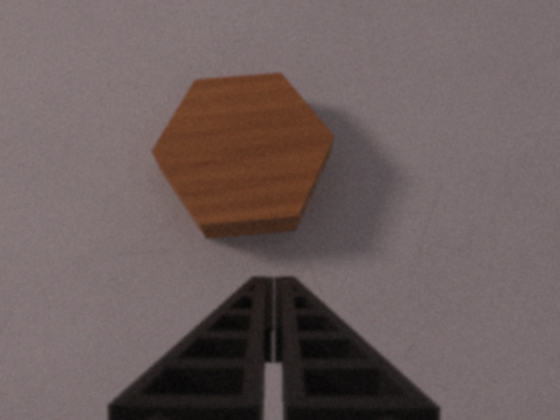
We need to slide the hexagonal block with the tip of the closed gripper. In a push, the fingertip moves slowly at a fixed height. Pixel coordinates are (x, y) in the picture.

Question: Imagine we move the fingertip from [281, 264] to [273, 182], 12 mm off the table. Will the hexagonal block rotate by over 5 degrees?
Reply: Yes.
